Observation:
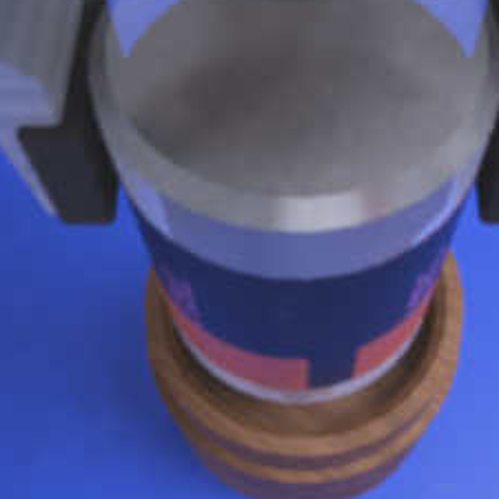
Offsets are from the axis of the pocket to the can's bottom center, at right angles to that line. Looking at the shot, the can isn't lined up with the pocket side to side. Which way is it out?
Left
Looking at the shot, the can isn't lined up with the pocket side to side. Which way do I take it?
Right
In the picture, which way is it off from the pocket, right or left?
left
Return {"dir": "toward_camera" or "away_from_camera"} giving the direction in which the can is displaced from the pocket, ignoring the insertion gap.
{"dir": "toward_camera"}
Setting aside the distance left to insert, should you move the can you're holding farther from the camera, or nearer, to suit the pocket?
Farther
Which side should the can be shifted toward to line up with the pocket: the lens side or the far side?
the far side
